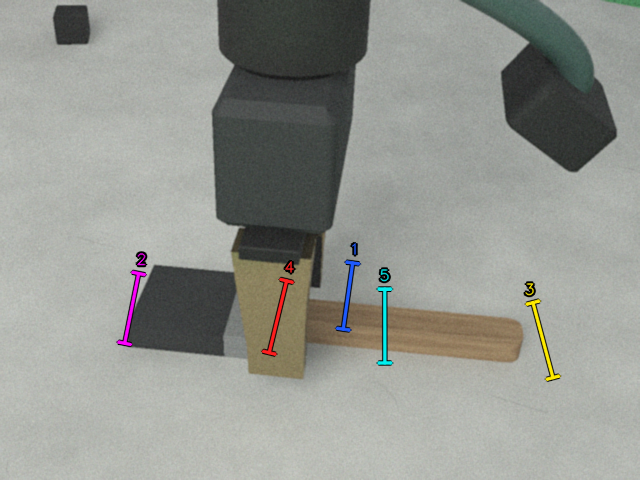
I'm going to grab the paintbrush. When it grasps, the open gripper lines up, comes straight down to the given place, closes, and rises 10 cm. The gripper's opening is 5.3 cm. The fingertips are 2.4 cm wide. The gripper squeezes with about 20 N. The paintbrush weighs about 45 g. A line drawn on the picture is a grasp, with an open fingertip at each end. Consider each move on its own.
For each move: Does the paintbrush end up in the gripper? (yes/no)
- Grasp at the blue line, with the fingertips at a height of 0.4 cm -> no
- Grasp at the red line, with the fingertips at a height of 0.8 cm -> yes
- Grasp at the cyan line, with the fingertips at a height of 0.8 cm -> yes
